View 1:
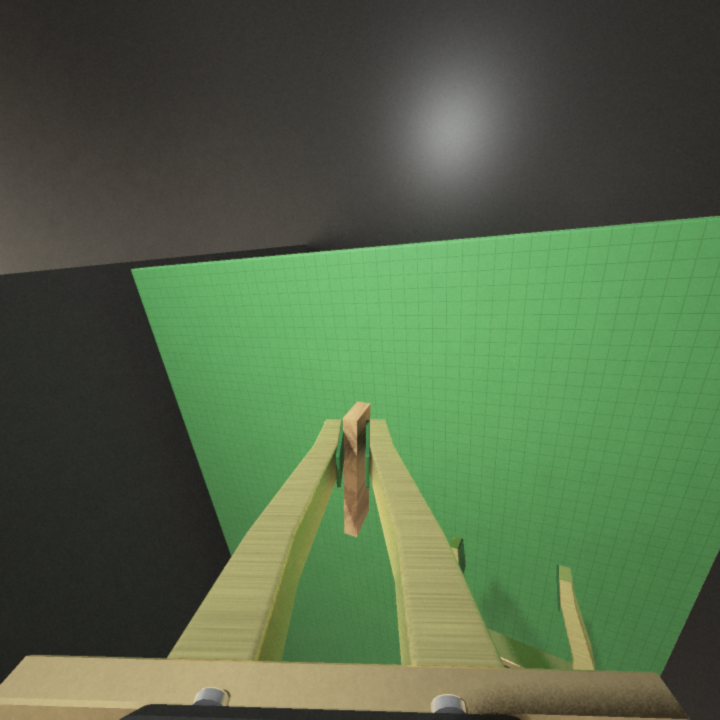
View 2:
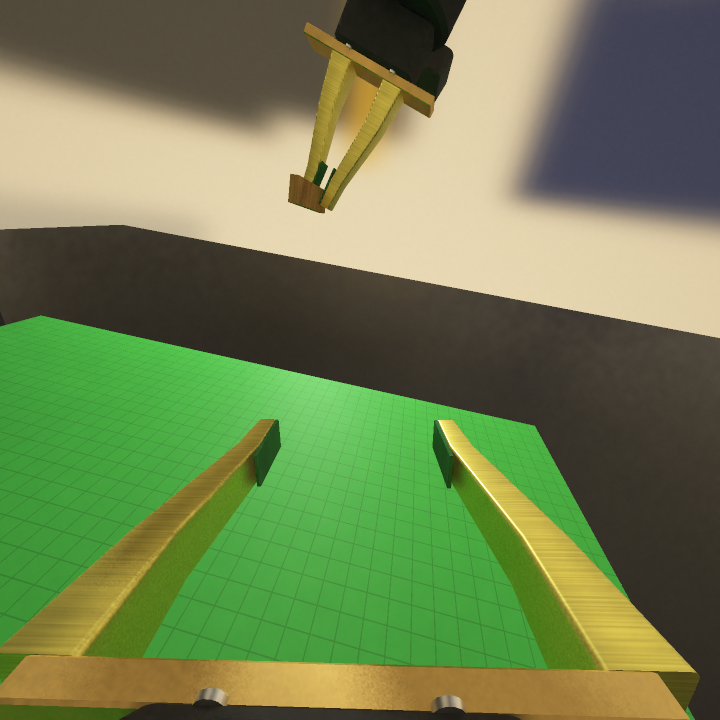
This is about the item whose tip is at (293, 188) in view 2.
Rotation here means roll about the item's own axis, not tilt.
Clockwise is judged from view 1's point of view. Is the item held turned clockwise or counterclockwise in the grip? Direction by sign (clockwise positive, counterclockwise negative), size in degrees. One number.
18.6
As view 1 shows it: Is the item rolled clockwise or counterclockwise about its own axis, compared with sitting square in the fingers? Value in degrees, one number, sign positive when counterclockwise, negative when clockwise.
-18.6
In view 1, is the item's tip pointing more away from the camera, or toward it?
Away
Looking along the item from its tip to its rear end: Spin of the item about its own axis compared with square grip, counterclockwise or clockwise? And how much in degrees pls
Counterclockwise, 18.6°
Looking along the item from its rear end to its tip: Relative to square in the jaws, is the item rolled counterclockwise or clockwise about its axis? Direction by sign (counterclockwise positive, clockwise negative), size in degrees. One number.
-18.6
